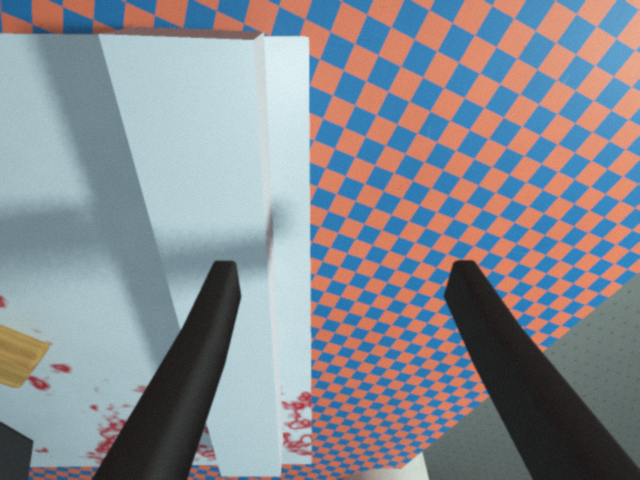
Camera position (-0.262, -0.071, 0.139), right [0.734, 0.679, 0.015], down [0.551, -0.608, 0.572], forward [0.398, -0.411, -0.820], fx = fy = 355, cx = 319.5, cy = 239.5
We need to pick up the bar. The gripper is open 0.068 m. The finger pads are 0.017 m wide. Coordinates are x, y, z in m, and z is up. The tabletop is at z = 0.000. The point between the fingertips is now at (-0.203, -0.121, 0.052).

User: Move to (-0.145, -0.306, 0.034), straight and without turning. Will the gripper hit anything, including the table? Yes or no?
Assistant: No

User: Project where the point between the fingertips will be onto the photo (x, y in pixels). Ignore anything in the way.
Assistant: (202, 468)

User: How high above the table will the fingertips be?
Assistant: 0.034 m
